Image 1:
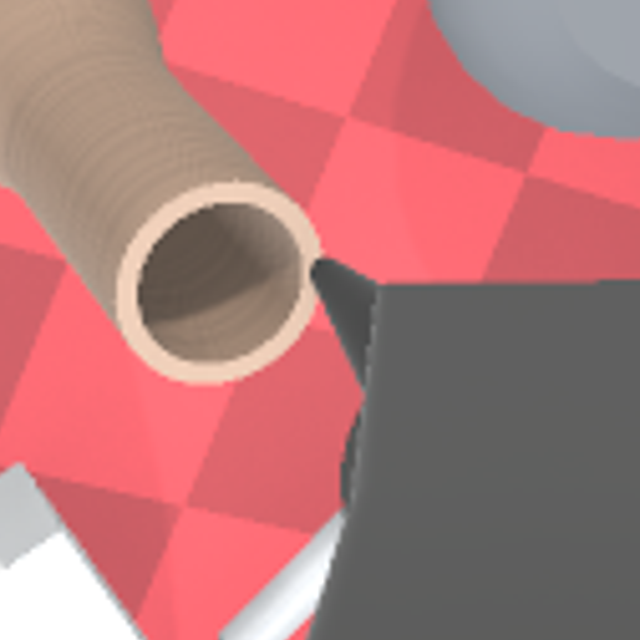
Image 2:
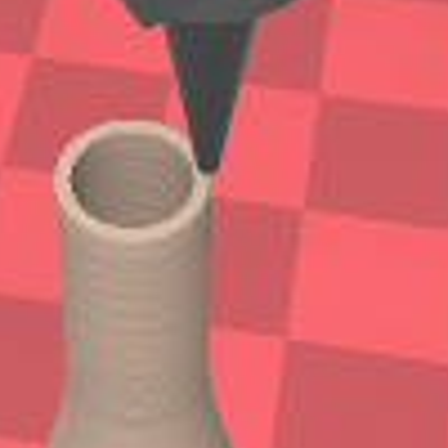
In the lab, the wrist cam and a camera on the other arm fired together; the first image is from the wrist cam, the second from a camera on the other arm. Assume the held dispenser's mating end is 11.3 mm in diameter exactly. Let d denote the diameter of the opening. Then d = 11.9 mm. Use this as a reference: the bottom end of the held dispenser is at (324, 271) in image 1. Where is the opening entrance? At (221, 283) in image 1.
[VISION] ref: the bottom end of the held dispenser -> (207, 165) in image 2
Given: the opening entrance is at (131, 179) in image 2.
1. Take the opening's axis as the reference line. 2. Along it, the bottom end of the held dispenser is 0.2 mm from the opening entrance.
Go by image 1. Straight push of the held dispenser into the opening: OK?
No. Shift the held dispenser 7 mm left. Then slide it straight in.
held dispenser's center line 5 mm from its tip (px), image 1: (350, 298)
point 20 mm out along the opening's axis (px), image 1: (321, 403)
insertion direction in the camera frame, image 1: [-0.42, -0.29, 0.86]
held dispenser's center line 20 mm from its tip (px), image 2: (208, 19)
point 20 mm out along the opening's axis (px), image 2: (127, 34)
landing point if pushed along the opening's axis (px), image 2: (207, 166)
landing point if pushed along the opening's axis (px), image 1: (323, 270)
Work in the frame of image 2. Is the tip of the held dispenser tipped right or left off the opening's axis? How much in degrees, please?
0 deg
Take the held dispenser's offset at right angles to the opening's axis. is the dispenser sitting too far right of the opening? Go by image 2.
yes
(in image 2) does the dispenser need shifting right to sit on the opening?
no
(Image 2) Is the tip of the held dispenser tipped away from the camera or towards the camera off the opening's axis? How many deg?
0 deg
